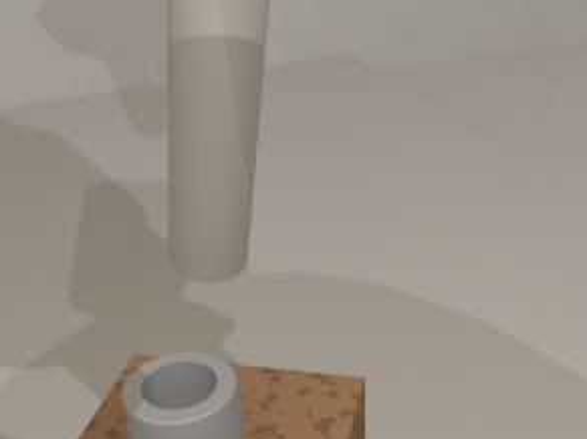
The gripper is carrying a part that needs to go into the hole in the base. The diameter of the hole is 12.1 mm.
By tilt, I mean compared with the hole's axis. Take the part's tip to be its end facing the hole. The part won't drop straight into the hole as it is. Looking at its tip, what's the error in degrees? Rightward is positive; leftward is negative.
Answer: -7°

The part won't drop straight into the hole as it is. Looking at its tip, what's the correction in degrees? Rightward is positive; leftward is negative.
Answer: +7°

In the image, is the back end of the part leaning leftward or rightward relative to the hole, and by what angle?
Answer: Rightward, 7°

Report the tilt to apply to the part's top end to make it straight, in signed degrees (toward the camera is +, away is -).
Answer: -14°

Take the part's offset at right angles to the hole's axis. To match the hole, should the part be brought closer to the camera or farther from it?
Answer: Closer

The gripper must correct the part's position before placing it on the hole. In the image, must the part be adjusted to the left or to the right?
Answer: To the left

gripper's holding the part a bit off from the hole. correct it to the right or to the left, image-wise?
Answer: to the left
